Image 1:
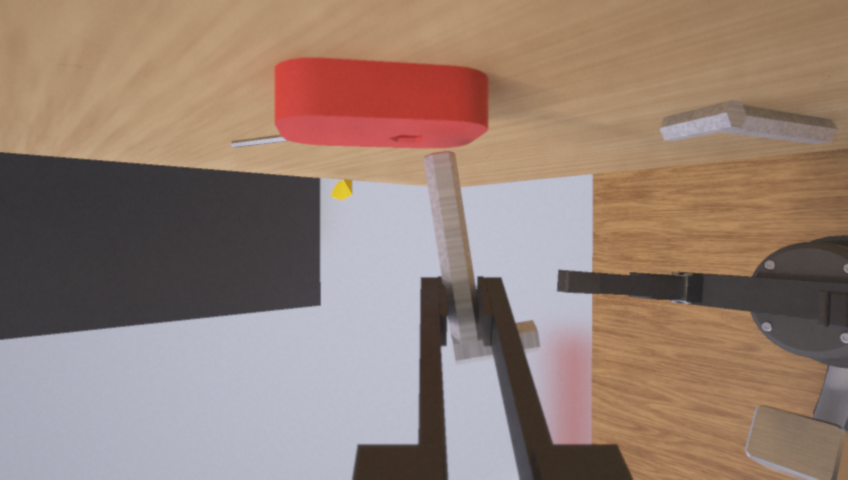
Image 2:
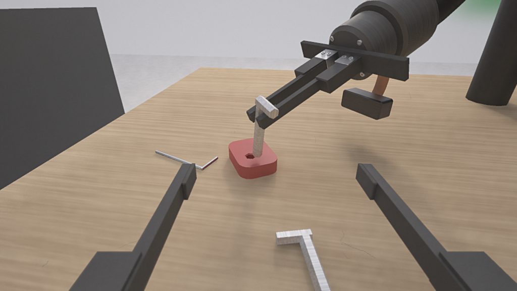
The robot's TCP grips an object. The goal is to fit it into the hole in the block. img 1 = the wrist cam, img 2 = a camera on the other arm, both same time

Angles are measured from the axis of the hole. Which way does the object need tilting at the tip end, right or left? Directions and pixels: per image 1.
Right

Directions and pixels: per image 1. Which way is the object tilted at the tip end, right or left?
Left

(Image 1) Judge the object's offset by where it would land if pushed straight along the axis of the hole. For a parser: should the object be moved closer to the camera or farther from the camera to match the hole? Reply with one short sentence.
It should be moved farther from the camera.

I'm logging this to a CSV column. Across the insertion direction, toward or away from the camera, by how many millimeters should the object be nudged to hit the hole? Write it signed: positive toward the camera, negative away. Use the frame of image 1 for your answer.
-2.7

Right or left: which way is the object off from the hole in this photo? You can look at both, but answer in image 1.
It's off to the right.

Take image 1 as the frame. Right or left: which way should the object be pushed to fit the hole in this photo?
It should be pushed to the left.
